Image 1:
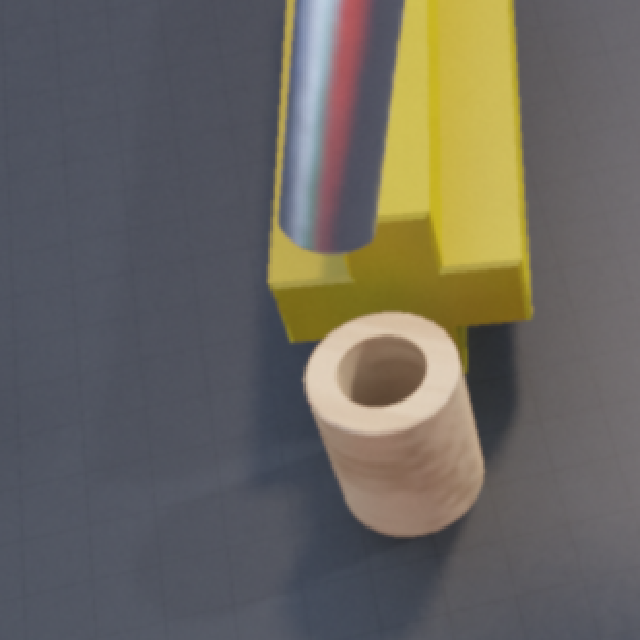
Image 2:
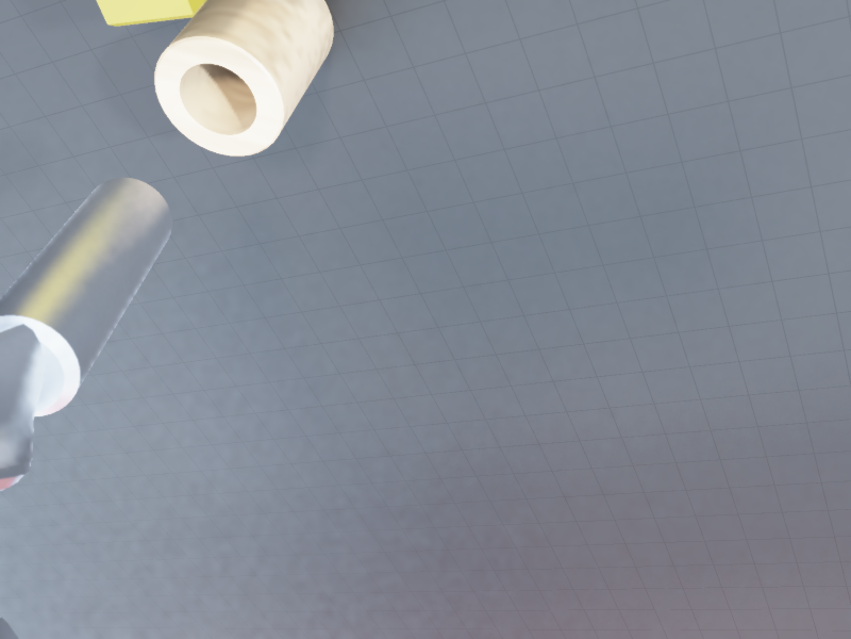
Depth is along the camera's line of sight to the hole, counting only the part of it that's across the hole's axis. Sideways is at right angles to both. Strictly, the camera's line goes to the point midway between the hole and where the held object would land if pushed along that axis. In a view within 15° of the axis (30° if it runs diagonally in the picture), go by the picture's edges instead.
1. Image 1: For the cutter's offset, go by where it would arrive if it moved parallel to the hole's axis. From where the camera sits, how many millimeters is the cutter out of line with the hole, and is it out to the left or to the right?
1.8 mm, to the left
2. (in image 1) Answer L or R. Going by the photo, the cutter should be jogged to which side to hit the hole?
R
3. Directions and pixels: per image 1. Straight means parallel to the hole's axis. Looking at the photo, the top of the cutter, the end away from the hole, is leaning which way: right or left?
right
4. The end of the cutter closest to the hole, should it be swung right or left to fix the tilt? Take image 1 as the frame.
It should be swung right.
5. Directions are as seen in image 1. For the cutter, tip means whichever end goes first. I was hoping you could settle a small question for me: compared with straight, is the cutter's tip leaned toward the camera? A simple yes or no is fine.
Yes
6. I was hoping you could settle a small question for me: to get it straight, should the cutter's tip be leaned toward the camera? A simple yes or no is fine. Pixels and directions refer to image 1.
No
